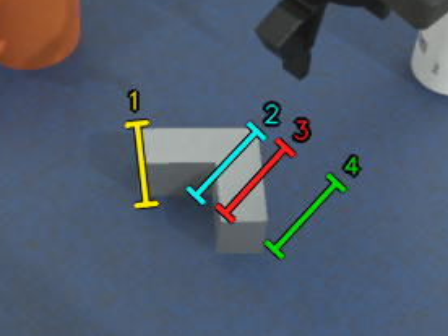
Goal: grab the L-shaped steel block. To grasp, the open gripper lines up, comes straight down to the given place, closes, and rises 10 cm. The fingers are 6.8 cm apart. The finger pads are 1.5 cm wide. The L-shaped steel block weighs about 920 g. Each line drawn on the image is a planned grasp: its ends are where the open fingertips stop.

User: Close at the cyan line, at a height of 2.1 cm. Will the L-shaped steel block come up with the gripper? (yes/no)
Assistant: yes
